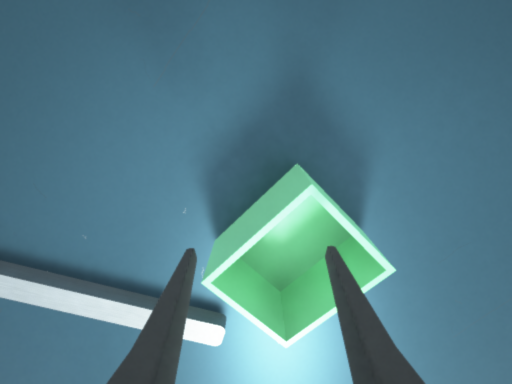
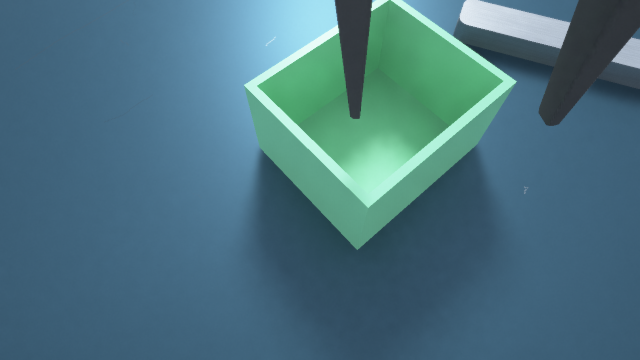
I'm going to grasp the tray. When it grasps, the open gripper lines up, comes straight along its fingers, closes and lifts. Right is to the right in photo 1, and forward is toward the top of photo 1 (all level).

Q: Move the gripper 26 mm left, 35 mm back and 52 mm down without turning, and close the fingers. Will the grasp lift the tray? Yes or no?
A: Yes
